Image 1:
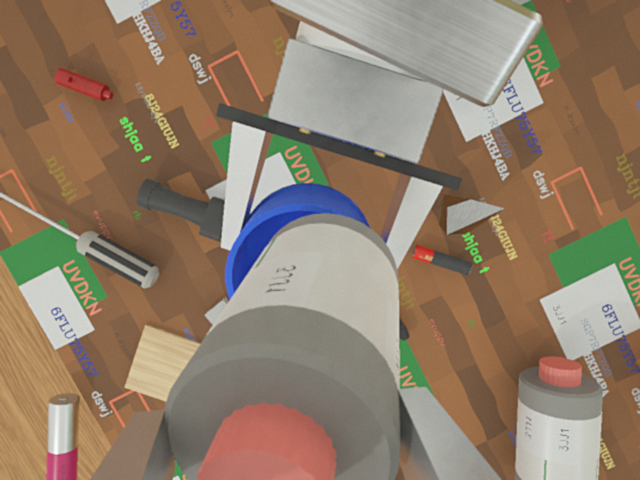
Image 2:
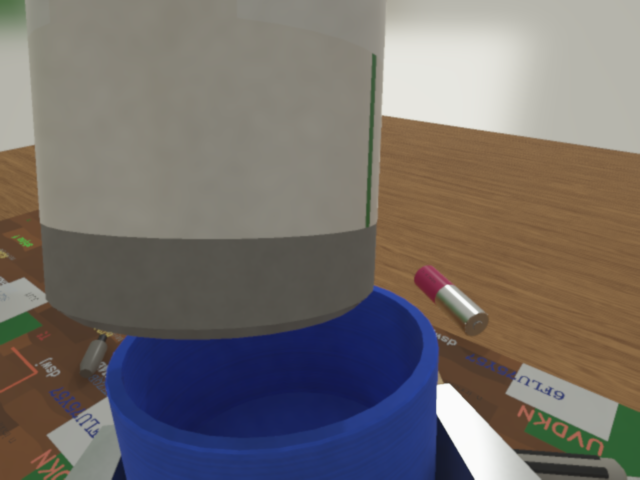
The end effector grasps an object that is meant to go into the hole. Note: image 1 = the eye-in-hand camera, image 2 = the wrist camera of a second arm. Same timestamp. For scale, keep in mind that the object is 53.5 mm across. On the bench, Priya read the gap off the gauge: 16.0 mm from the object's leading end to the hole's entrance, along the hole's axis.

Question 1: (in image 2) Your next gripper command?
Swing the object's rear end 6 degrees left and 8 degrees closer to the camera, pivoting on its leading end. Move the object 9 mm right and 10 mm farther from the camera. Then push it straight in.
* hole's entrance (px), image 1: x=302, y=280
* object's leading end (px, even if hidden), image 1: x=328, y=276
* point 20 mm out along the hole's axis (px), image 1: x=299, y=298
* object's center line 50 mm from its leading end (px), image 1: x=305, y=353
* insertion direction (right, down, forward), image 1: [0.02, -0.27, 0.96]
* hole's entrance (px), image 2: x=275, y=334
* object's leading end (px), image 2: x=221, y=288
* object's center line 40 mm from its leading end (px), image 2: x=219, y=51
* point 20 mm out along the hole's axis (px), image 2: x=267, y=244
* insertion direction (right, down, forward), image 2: [0.05, 0.95, 0.30]
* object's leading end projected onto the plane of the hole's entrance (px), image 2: x=231, y=366
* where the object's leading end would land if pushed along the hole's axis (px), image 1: x=328, y=263
